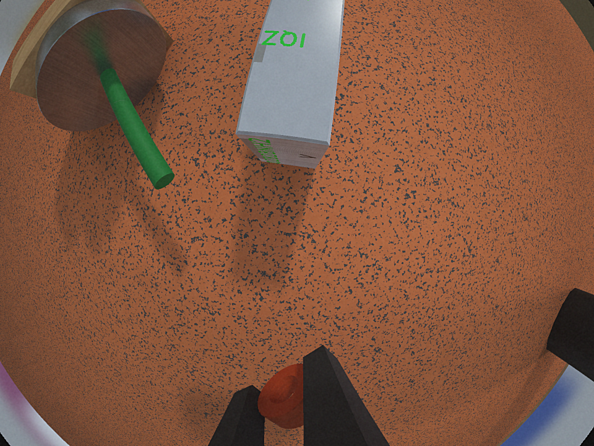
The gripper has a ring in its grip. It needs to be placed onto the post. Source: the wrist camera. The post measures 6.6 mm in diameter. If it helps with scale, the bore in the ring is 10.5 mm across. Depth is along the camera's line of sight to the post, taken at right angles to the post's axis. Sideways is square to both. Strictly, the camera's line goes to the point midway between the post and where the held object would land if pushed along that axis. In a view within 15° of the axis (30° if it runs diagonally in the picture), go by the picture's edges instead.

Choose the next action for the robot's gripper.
Move the ring 12.5 mm right. Then push it straight on.
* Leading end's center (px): [283, 389]
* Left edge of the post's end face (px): [154, 188]
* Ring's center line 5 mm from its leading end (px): [294, 397]
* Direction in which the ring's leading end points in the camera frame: [-0.62, -0.79, -0.06]
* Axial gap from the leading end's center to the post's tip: 65.0 mm
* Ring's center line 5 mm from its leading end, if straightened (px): [294, 397]
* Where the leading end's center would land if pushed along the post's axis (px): [127, 207]
